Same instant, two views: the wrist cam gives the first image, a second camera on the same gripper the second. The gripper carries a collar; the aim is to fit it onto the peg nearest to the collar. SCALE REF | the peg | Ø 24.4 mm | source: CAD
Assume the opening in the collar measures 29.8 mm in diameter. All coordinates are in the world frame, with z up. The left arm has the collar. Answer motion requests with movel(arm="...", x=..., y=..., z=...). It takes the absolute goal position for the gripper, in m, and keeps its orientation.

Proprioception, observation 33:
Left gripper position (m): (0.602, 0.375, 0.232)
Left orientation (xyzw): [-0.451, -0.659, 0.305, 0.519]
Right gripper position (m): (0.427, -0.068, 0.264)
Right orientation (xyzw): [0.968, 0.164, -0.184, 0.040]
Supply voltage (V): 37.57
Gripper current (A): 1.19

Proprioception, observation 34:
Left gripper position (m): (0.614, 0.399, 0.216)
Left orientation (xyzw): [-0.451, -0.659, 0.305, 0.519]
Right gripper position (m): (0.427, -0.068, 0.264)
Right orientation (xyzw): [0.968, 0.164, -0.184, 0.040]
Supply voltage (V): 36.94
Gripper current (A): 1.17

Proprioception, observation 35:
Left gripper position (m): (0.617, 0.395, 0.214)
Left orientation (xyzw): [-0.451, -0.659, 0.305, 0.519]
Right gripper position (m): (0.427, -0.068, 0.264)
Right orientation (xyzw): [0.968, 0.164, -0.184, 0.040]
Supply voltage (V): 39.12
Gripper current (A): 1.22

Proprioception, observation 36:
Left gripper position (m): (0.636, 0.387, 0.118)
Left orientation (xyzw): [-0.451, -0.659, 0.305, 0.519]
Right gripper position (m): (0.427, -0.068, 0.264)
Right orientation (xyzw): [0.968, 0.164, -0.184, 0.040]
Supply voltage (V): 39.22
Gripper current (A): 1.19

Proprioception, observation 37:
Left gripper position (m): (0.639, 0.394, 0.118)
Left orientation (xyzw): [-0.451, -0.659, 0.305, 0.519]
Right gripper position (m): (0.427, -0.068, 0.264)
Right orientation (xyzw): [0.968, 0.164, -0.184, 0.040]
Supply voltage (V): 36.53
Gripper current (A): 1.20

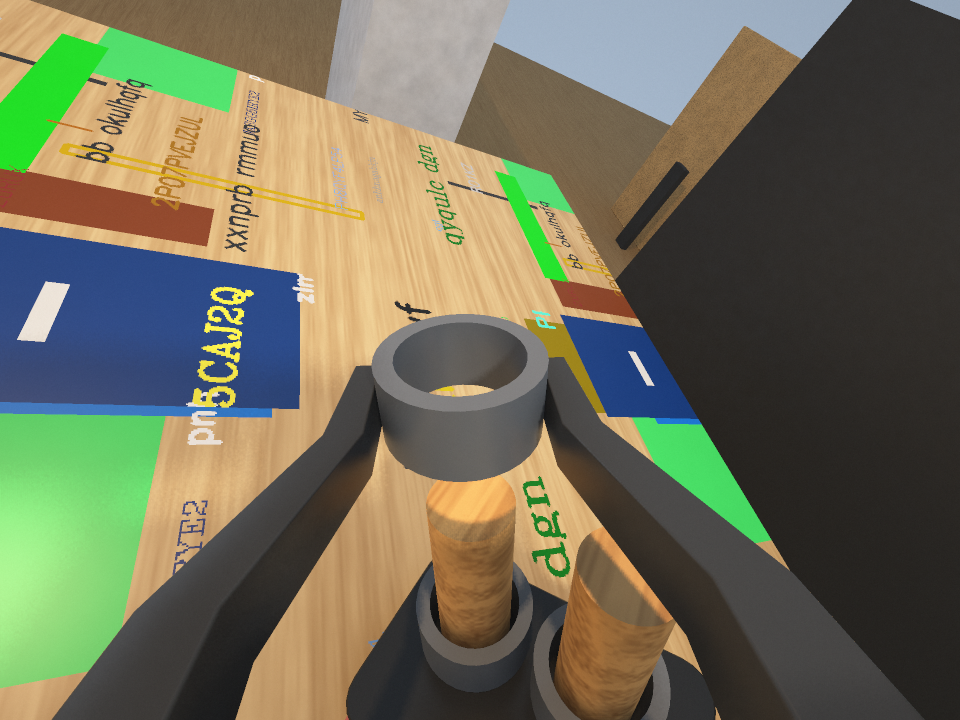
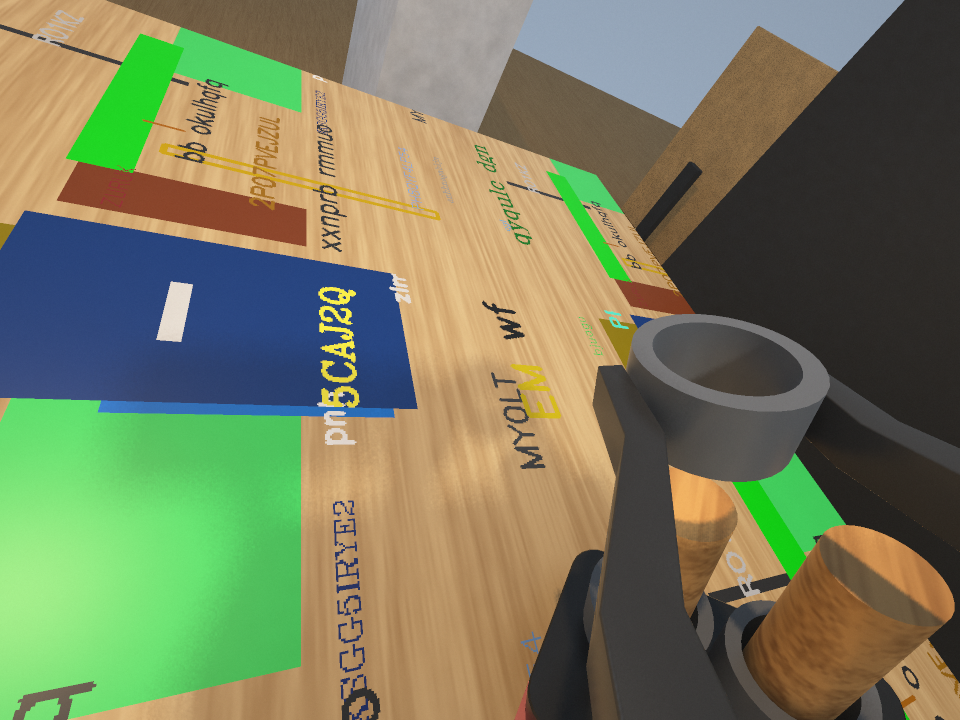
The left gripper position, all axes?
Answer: (0.639, 0.394, 0.118)
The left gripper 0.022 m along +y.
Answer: movel(arm="left", x=0.639, y=0.416, z=0.118)
